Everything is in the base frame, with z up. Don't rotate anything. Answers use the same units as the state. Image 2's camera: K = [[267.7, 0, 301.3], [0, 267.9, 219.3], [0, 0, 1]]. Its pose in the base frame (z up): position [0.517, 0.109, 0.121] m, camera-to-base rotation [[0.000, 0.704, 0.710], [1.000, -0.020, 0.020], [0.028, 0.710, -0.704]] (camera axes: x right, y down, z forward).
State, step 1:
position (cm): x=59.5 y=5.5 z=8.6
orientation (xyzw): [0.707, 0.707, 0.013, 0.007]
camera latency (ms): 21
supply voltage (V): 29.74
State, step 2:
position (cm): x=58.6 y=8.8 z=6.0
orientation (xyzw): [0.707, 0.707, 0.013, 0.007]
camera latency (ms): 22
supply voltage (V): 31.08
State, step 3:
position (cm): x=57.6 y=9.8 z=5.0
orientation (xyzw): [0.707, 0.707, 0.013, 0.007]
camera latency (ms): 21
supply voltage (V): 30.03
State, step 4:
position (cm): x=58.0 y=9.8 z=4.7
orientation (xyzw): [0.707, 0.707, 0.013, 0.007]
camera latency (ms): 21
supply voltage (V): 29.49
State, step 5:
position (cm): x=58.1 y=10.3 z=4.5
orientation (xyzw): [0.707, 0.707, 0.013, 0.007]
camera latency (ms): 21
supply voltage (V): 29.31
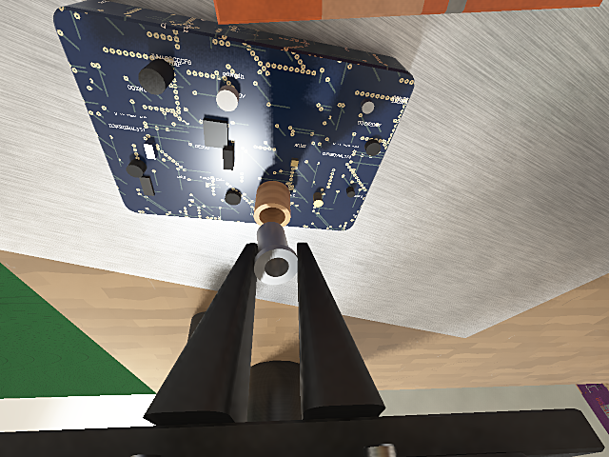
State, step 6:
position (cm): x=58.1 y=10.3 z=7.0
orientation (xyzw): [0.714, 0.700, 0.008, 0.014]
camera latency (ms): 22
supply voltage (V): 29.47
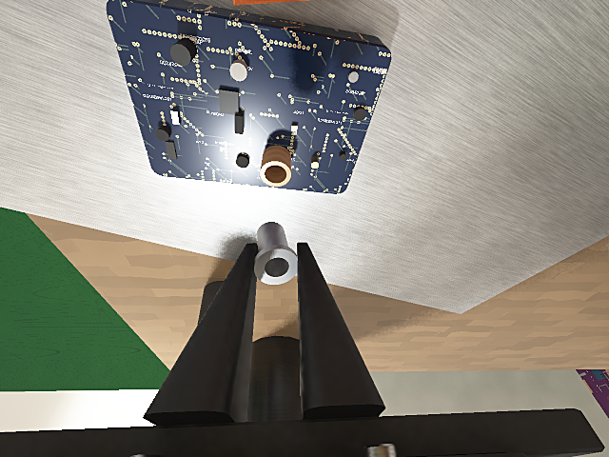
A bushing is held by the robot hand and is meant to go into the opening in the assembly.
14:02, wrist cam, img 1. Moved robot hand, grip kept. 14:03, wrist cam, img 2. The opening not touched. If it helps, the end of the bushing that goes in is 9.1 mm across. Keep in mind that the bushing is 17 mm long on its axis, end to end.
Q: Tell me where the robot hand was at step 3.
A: x=57.6 y=9.8 z=5.0
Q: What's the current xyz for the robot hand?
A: x=58.1 y=10.3 z=7.0
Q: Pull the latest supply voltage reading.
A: 29.47 V
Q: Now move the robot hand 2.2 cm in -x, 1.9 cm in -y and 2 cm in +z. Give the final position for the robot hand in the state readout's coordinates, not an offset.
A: x=55.9 y=8.4 z=9.0
